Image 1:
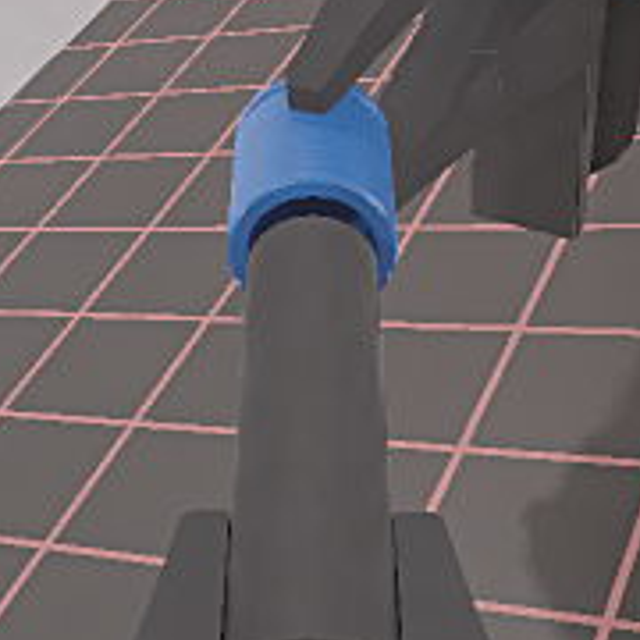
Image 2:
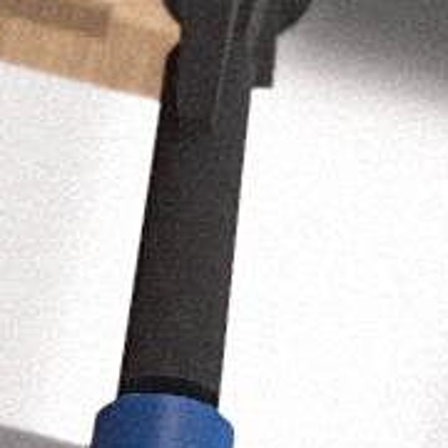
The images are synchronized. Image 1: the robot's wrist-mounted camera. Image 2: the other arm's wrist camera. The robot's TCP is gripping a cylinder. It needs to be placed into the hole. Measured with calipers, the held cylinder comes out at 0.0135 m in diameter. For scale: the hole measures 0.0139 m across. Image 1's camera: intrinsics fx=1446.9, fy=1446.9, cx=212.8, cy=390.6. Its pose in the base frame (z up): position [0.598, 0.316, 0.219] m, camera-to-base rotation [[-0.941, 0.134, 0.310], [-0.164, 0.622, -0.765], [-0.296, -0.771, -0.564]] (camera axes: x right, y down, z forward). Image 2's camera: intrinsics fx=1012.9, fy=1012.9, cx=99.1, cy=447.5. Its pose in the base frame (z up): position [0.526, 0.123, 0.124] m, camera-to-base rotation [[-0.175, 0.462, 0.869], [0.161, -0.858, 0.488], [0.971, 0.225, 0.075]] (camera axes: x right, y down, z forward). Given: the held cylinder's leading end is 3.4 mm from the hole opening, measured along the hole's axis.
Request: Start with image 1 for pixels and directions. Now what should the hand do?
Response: It's lined up and straight, so guide it straight in.
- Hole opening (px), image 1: (312, 252)
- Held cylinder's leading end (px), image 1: (312, 271)
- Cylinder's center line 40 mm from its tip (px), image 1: (311, 548)
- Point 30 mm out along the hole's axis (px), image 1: (312, 442)
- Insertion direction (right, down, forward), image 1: [0.05, -0.64, 0.77]
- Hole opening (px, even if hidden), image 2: (164, 425)
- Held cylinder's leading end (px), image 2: (167, 401)
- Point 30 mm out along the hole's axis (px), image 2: (188, 227)
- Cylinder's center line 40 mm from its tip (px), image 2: (199, 150)
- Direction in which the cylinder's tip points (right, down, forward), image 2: [-0.14, 0.91, -0.39]
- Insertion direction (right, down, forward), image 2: [-0.13, 0.91, -0.39]
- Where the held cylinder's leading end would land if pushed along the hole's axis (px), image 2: (164, 425)
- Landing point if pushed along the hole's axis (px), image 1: (312, 252)

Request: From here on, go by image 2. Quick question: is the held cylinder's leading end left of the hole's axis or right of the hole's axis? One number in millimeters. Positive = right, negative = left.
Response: 0.0
